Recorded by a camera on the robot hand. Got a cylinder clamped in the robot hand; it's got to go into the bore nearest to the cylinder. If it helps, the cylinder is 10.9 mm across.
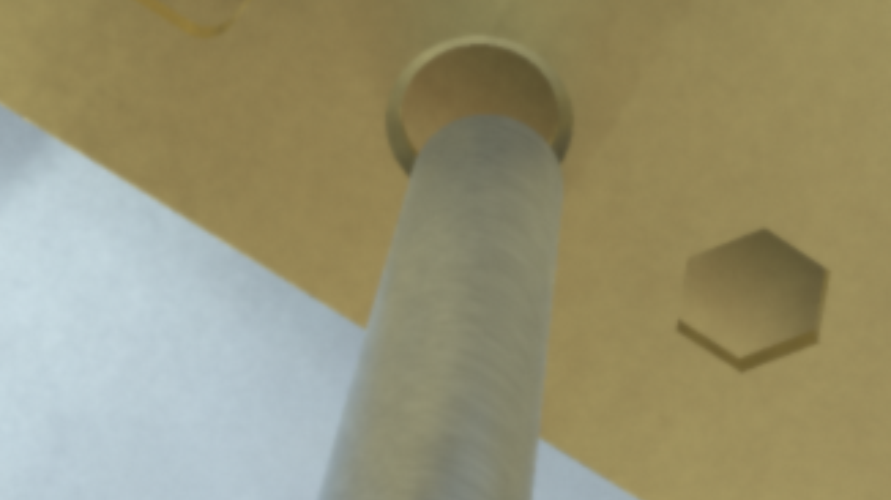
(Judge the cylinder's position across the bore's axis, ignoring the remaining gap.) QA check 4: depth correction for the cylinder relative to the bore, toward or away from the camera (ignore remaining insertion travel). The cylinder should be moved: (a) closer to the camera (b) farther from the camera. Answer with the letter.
a
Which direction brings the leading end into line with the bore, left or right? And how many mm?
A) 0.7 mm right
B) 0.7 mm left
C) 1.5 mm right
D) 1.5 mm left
B
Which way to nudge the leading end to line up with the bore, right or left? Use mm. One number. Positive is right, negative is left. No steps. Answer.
-0.7
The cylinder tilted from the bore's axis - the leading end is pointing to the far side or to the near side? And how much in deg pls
8 degrees to the far side
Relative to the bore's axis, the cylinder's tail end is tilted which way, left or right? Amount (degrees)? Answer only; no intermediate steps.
3 degrees left
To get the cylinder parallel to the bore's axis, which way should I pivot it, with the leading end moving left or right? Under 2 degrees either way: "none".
left
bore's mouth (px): (479,122)
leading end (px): (487,187)
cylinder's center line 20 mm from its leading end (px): (467,287)
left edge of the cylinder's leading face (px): (411,183)
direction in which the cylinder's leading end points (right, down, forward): [0.03, -0.25, 0.97]
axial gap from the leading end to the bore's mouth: 1.0 mm
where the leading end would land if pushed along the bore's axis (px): (487,181)
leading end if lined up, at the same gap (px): (479,128)
